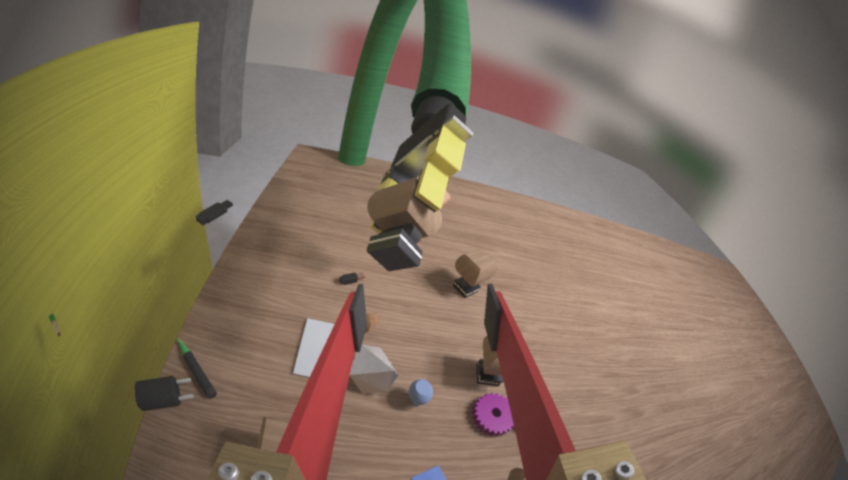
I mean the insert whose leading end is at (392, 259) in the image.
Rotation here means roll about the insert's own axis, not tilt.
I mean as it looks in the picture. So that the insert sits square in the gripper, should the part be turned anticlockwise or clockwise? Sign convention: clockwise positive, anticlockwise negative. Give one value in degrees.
-19.3

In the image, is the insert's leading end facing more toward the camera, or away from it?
Toward

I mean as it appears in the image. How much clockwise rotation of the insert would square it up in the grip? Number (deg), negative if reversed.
-19.3
